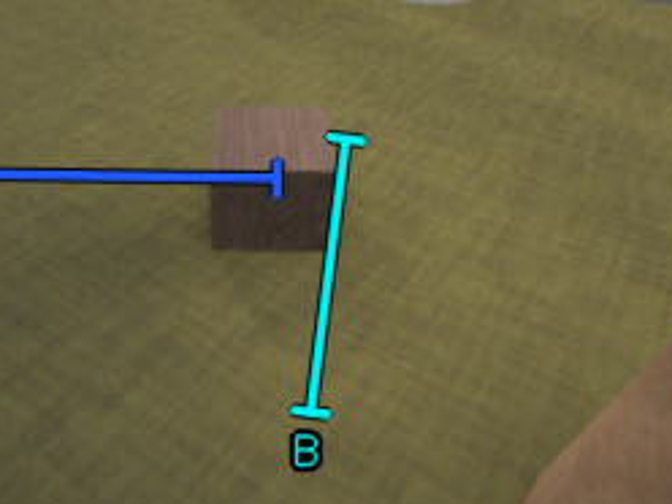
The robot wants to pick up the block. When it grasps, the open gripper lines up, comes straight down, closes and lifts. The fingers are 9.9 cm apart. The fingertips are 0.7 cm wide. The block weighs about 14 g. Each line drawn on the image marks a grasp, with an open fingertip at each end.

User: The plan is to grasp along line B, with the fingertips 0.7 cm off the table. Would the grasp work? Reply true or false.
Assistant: false
